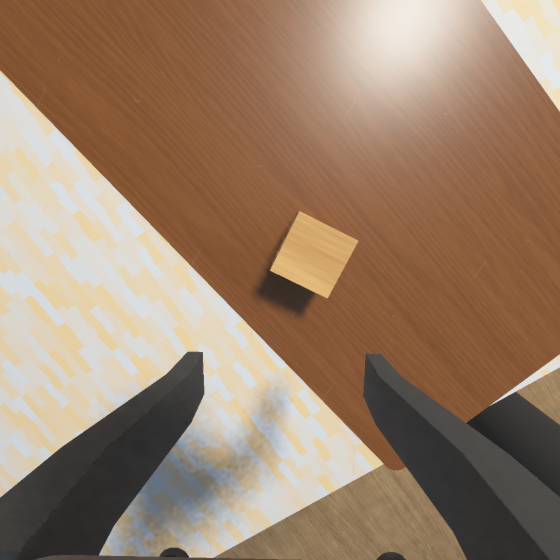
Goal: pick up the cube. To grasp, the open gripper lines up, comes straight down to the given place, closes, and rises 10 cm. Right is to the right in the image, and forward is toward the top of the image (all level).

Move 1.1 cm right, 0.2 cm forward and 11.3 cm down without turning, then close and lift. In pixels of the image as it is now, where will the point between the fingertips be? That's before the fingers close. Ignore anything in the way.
(298, 305)

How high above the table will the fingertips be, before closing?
1.6 cm

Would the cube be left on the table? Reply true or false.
true

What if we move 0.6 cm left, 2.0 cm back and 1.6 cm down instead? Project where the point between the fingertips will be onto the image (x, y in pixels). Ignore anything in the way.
(272, 394)

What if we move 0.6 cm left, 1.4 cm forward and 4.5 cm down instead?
(274, 316)

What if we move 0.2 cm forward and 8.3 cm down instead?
(284, 316)

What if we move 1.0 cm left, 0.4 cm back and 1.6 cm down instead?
(263, 366)

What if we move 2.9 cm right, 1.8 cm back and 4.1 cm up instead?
(364, 478)

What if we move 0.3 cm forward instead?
(283, 368)

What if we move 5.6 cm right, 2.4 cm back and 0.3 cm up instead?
(402, 424)

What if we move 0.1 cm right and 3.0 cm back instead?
(286, 431)
